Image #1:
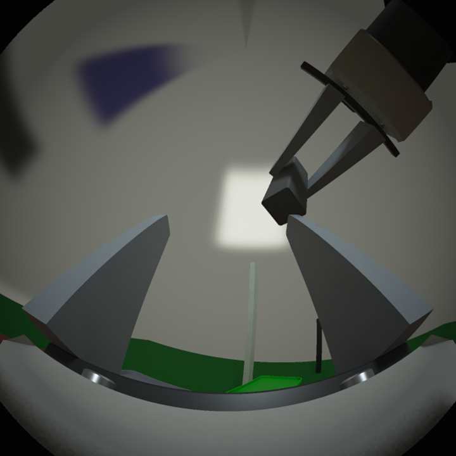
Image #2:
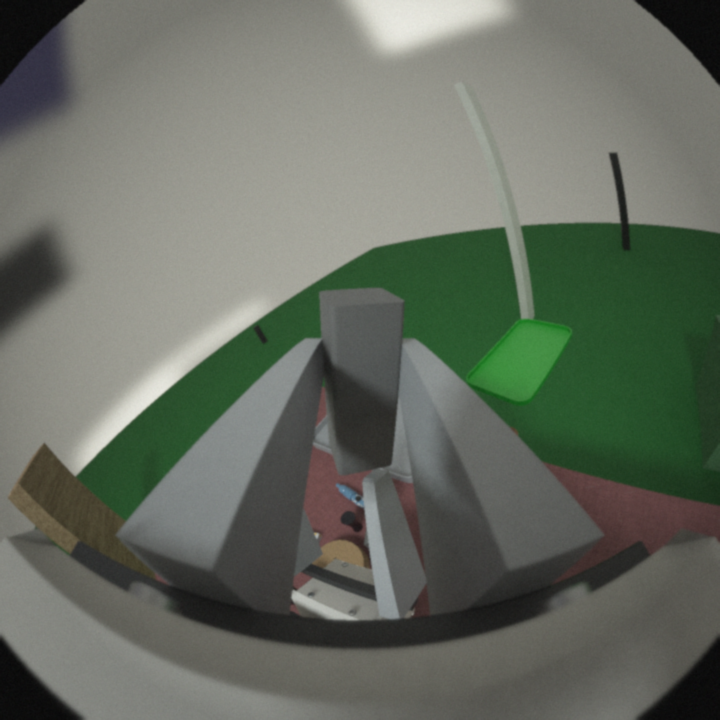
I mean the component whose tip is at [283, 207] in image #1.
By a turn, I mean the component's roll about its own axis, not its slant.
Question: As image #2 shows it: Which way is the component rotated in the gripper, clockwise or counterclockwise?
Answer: counterclockwise

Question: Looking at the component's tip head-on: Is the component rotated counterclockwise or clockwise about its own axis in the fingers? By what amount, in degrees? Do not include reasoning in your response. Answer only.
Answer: clockwise, 15.7°

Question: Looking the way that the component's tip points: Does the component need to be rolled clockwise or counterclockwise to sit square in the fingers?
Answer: clockwise

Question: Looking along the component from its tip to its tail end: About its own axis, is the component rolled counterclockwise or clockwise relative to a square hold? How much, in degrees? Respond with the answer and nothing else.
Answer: clockwise, 15.7°
